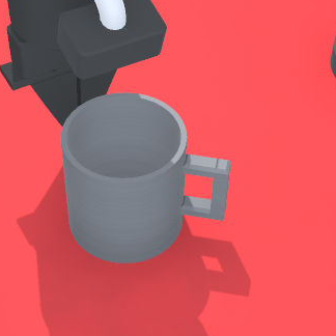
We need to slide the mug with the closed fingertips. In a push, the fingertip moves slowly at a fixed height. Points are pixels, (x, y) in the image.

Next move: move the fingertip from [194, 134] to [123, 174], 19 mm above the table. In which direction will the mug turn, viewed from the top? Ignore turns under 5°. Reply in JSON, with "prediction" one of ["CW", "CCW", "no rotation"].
{"prediction": "CCW"}
